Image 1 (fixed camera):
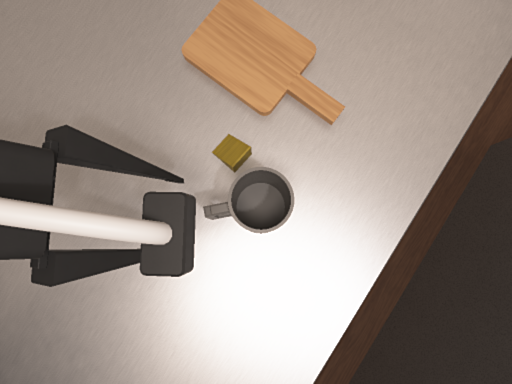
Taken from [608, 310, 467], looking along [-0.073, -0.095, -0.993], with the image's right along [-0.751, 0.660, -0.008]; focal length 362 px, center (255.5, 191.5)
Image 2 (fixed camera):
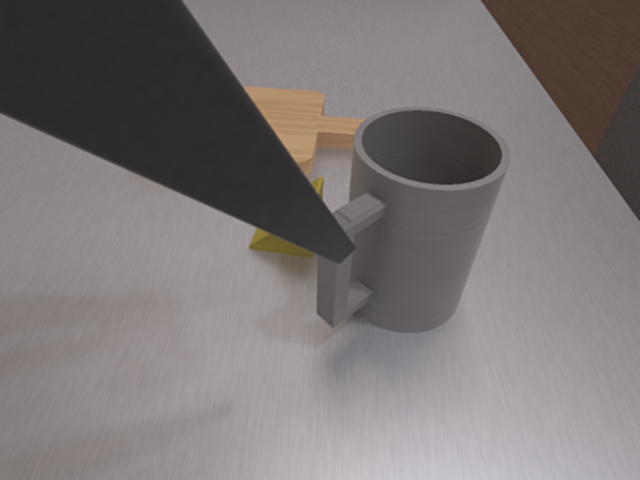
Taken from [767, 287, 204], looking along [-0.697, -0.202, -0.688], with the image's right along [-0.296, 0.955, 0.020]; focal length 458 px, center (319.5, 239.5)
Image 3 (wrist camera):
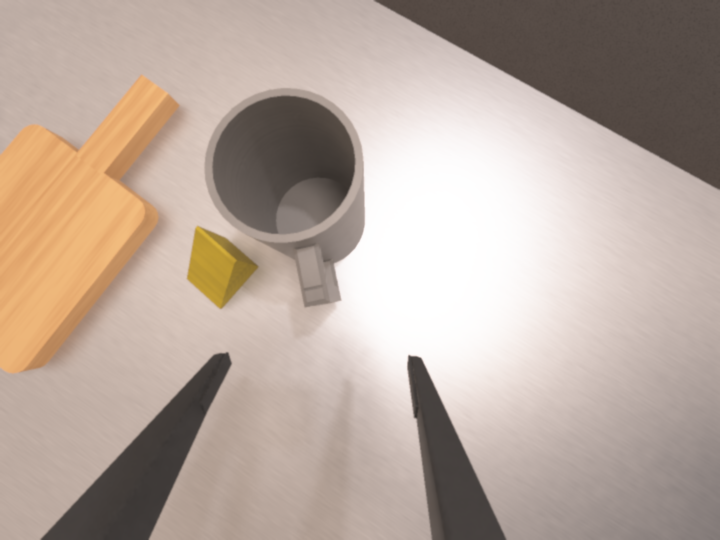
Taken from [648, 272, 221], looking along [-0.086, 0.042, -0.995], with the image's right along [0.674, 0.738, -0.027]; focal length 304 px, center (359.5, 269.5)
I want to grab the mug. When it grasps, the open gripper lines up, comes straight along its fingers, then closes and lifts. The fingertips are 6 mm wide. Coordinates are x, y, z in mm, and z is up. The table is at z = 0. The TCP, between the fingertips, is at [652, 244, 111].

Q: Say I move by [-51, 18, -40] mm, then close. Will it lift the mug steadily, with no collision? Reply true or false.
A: true
